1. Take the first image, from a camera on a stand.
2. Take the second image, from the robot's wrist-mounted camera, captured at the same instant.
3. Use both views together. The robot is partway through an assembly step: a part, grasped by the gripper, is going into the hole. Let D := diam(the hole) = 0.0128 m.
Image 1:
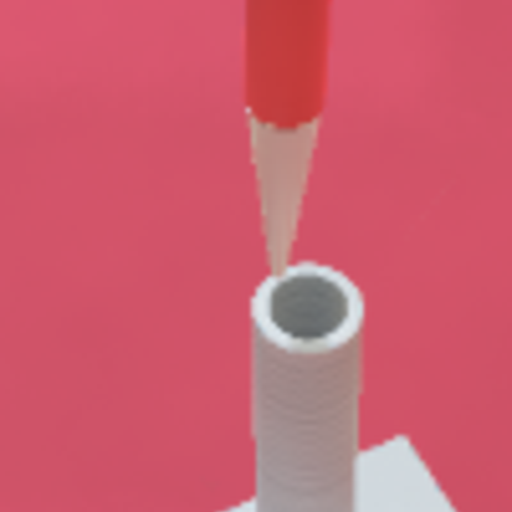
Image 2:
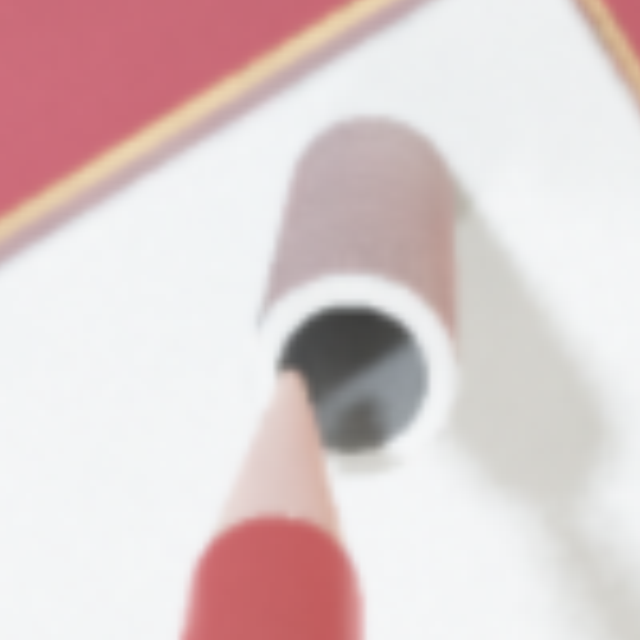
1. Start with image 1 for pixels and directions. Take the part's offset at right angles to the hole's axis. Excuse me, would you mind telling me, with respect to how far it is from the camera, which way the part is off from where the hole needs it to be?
Too far from the camera
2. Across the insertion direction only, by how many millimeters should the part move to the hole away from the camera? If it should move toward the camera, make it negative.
-1 mm
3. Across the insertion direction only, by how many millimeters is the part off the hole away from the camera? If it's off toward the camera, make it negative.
+1 mm
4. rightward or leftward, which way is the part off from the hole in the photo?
leftward
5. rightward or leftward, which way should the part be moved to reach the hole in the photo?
rightward
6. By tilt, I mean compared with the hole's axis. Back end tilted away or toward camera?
toward
